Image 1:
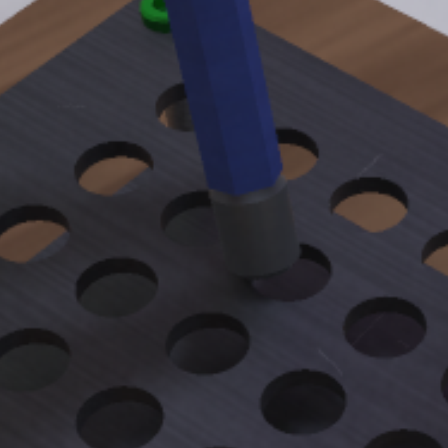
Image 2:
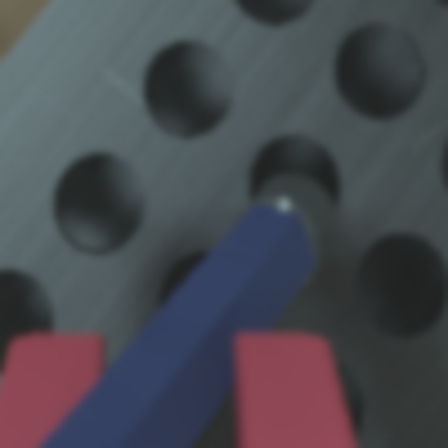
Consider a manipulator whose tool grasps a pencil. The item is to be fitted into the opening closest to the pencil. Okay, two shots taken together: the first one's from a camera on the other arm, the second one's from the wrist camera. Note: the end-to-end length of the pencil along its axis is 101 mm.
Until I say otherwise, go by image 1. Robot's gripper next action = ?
Tilt the pencil's rear end 4° right and 18° towards the camera, pivoting on its leading end. Shift the pencil 0.003 m right. Then guide it straight in.
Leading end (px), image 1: [265, 265]
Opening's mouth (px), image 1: [290, 271]
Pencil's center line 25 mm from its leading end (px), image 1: [214, 36]
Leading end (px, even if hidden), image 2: [297, 217]
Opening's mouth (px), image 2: [294, 184]
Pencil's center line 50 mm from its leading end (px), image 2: [128, 433]
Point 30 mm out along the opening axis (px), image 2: [322, 245]
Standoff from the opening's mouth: 0.001 m
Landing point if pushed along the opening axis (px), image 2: [296, 215]
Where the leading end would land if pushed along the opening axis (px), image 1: [266, 273]
